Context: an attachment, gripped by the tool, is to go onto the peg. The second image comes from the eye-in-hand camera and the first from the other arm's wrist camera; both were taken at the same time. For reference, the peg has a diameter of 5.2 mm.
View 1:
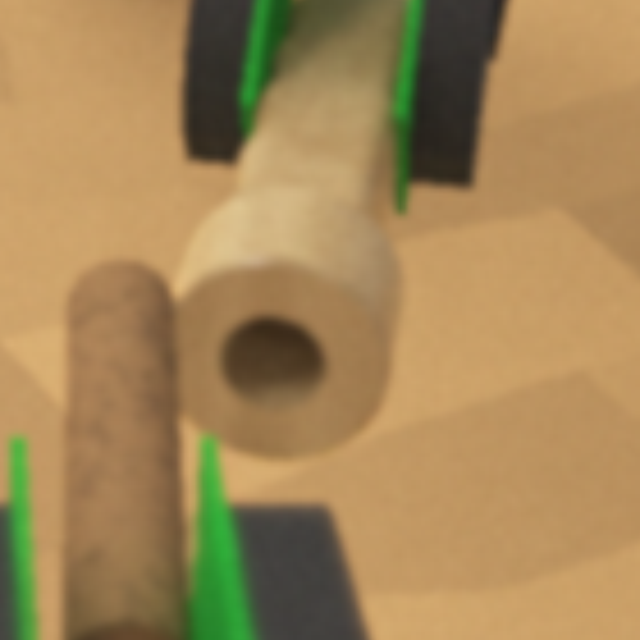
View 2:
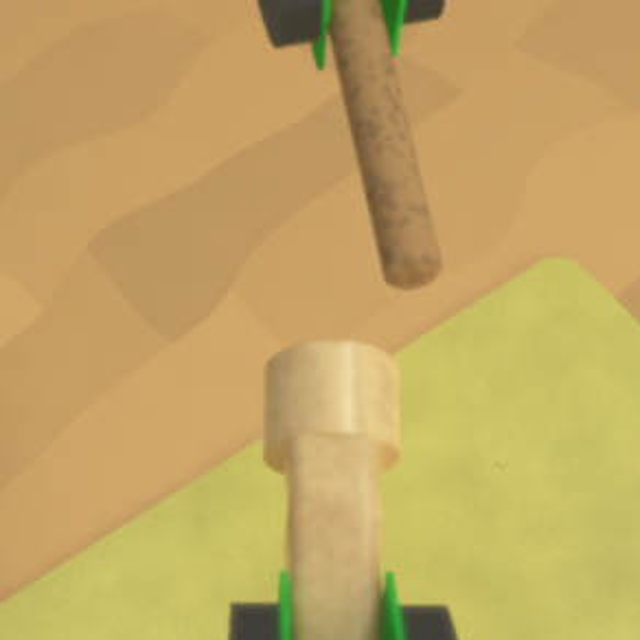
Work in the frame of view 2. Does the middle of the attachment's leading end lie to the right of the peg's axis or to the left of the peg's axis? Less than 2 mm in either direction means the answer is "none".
Left
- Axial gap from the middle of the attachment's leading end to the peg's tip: 4.5 mm
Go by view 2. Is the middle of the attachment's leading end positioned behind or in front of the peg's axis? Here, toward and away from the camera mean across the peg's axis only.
Behind
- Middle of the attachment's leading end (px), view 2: [330, 367]
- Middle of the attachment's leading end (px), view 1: [272, 363]
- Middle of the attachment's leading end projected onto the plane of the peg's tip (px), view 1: [277, 407]
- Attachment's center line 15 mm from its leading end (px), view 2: [331, 527]
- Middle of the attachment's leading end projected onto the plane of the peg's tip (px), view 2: [321, 323]
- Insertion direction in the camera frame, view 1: [-0.05, 0.47, -0.88]
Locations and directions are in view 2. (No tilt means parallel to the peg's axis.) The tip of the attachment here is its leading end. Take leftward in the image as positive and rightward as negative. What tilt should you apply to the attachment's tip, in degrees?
10°
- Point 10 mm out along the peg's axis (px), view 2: [439, 383]
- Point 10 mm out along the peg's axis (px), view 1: [119, 209]
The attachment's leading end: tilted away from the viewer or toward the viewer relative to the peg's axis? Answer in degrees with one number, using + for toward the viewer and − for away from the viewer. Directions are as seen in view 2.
-2
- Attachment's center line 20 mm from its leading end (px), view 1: [316, 197]
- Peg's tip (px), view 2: [415, 278]
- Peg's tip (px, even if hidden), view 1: [120, 300]
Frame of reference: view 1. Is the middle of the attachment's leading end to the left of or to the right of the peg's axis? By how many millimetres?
Right, 7.3 mm
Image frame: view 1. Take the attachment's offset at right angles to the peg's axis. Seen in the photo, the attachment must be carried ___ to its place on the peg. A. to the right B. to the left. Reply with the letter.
B
